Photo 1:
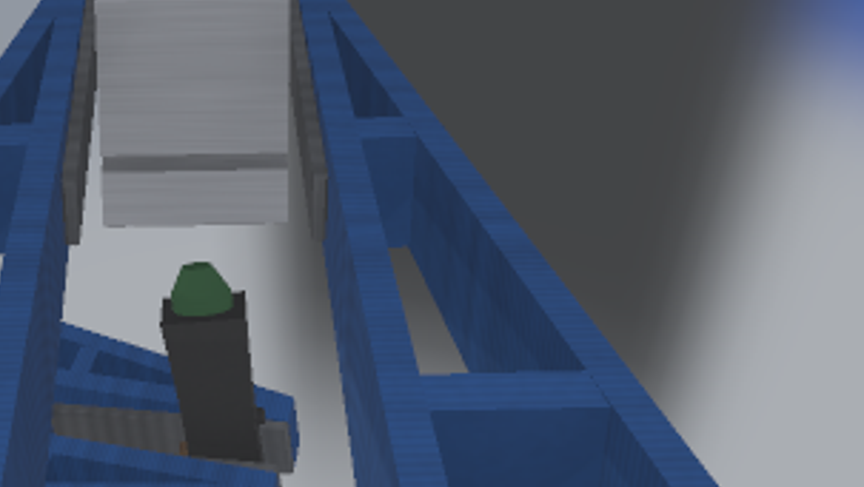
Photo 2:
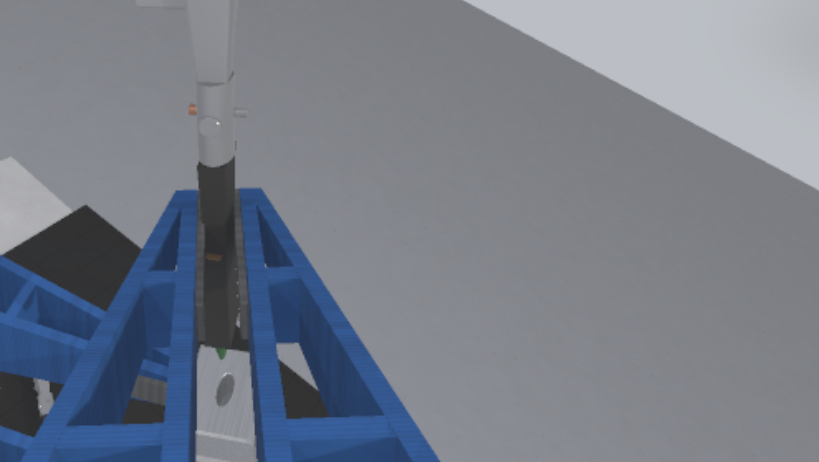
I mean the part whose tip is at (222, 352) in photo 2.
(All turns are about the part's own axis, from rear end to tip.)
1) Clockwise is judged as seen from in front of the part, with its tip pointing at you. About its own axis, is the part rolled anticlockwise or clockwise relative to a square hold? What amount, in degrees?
anticlockwise, 12°
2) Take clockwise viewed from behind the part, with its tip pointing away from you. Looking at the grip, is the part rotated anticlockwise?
no
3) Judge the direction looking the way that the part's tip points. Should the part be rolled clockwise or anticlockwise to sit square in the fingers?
anticlockwise
